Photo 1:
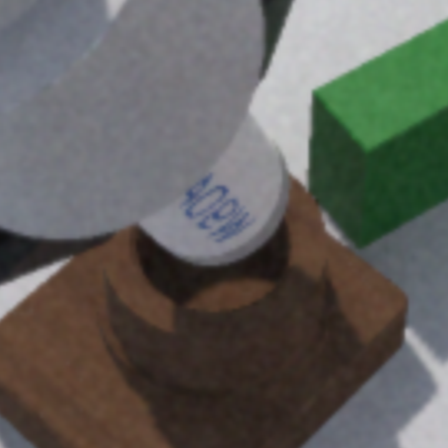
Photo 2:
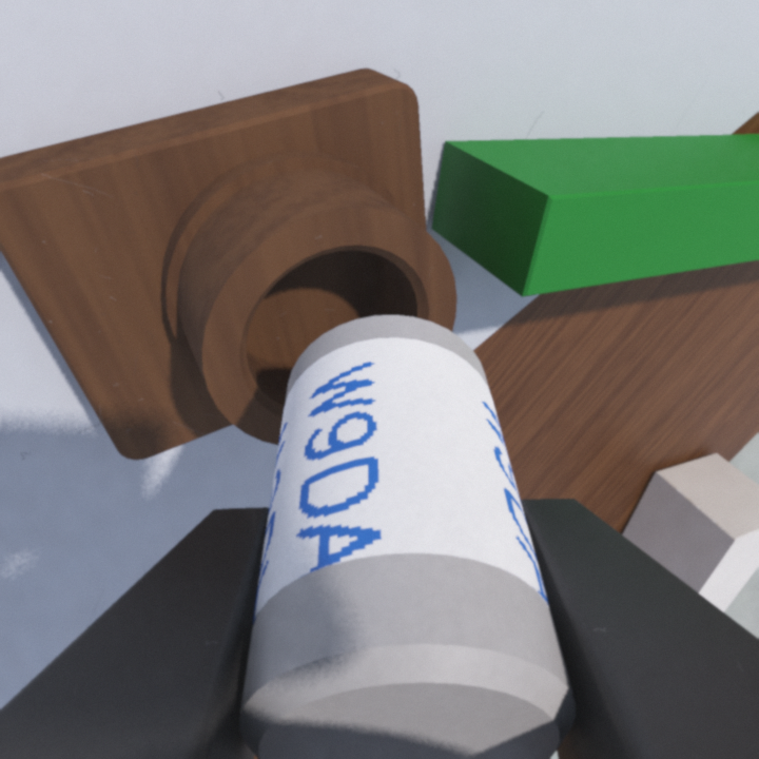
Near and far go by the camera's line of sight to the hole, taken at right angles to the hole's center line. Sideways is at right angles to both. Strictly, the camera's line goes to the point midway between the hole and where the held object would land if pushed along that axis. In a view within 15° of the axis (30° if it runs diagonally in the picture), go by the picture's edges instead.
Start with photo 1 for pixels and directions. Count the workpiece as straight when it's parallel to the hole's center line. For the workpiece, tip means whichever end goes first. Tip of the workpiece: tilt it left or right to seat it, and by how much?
Left by 18°
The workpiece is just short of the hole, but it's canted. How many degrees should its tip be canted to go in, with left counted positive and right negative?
+18°
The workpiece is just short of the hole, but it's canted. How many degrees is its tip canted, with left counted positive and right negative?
-18°
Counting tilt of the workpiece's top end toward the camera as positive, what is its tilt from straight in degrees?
16°
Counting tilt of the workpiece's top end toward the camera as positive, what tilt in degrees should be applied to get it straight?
-16°
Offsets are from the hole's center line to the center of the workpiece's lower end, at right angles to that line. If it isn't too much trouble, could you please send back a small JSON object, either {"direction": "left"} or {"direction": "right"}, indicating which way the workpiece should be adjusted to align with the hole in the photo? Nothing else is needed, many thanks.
{"direction": "left"}
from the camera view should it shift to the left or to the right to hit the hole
to the left
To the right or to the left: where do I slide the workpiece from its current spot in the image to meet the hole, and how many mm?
To the left, 1 mm
